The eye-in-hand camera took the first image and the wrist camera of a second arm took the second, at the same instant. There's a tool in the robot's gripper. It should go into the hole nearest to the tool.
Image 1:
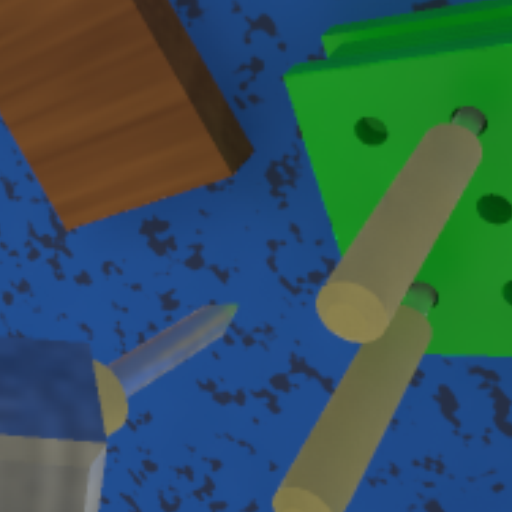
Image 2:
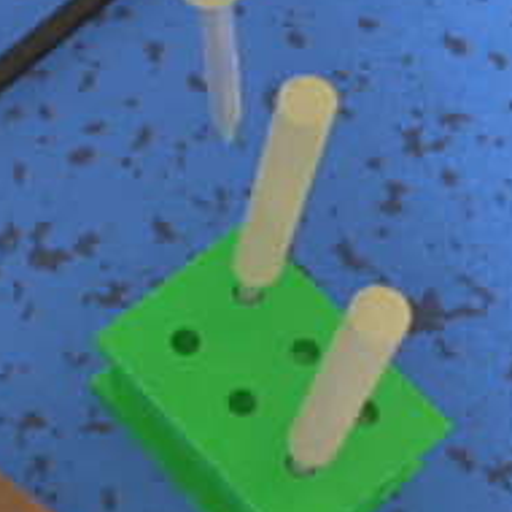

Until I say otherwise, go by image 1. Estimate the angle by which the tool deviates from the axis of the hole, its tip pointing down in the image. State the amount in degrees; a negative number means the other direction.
+8
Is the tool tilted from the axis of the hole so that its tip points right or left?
right
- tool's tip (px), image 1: [236, 305]
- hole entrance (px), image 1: [370, 131]
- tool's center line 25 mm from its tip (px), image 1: [132, 371]
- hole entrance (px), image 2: [185, 341]
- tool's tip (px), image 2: [228, 141]
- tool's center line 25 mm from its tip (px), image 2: [217, 22]
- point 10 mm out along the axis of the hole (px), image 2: [190, 318]
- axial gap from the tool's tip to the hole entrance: 64.2 mm
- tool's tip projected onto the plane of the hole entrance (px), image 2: [185, 330]
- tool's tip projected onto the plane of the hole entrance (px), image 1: [376, 121]
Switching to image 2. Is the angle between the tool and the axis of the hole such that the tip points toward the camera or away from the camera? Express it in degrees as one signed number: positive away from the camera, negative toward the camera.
-3
